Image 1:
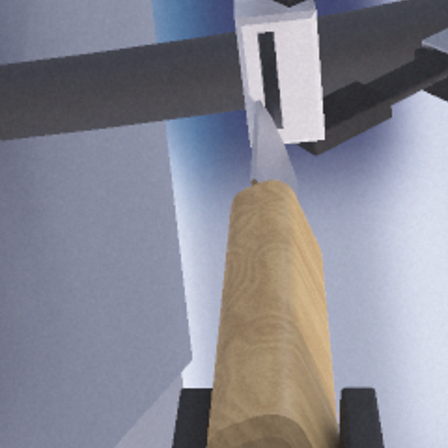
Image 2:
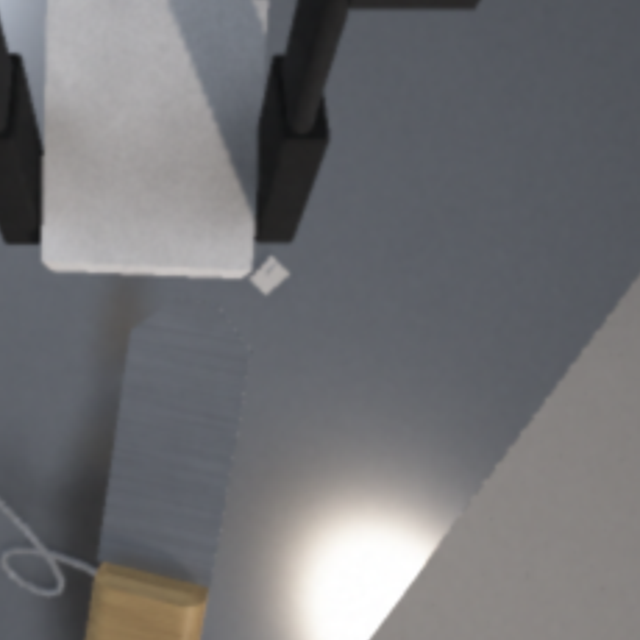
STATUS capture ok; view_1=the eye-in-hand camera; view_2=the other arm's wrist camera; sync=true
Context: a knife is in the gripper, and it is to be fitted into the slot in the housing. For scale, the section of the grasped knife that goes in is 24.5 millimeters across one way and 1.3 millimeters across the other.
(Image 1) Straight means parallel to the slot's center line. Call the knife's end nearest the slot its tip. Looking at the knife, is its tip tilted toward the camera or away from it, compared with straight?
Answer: away
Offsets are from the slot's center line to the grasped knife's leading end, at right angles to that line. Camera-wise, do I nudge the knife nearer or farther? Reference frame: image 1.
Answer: nearer
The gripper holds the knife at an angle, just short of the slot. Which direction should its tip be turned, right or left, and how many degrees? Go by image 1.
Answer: Left, 2 degrees
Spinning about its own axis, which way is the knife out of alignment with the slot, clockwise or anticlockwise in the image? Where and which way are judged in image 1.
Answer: It's out anticlockwise.
